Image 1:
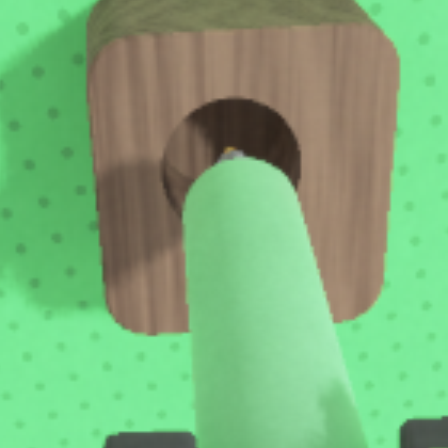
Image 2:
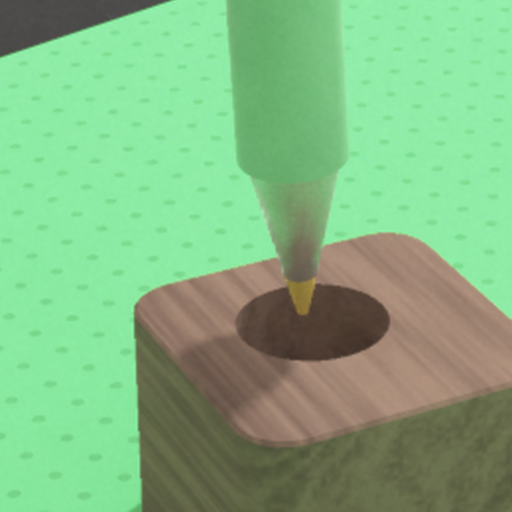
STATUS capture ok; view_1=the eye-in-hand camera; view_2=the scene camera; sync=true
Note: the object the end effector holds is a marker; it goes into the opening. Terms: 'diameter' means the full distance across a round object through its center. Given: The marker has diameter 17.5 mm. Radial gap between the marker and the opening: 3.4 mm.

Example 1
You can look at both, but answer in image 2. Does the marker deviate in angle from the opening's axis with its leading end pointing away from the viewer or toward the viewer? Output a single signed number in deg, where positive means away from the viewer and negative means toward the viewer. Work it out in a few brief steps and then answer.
If it were straight, the marker would be seen about 61° from end-on
It's seen about 59° from end-on
Its tail end leans 61 - 59 = 2° toward the viewer, so its leading end points away from the viewer
Answer: 2

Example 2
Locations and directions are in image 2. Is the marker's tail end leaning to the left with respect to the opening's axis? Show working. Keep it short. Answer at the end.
Leading end at (302, 311)
50 mm back along its center line: (285, 25)
If it were straight, that would be at (297, 21)
The difference has a component of 12.6 px to the left
At about 6.64 px/mm, that's 12.6 / 6.64 = 1.9 mm
Its tail end leans asin(1.9 / 50) = 2° that way, so its leading end points to the right
Answer: yes

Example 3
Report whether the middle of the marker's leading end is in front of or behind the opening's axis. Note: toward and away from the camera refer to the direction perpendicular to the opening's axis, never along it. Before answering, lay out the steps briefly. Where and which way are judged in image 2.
Image 2: leading end at (302, 311), opening at (312, 321)
Image 1: leading end at (230, 152), opening at (231, 170)
Let g be the gap along the axis, d the offset away from image 2's camera, and s the offset to the right in image 2
s ≈ -1.5 mm
In image 2 it looks 1.5 mm out along the axis: 0.87 g + 0.49 d = 1.5
In image 1 it looks -2.9 mm out along the axis: 0.35 g - 0.71 d + 0.62 s = -2.9
Solving: g = 0.1 mm, d = 2.8 mm
Answer: behind

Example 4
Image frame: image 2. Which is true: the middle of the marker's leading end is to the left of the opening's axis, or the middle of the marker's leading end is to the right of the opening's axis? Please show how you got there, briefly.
Leading end at (302, 311), opening at (312, 321)
Gap along the axis ≈ 0.2 mm
Pushed straight in, it lands at (302, 313)
Its miss has a component of 9.9 px to the left
Scale that way ≈ 6.38 px/mm
Offset = 9.9 / 6.38 = 1.6 mm
Answer: left

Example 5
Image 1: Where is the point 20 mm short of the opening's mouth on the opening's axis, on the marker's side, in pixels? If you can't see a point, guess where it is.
(245, 214)

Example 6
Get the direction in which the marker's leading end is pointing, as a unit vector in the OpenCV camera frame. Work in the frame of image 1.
[-0.03, -0.61, 0.79]

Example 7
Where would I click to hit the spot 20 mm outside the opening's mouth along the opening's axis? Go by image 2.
(311, 207)

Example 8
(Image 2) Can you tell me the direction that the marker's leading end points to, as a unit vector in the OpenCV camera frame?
[0.03, 0.92, 0.40]

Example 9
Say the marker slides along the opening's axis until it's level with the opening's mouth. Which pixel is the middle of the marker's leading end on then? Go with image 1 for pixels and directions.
(230, 151)
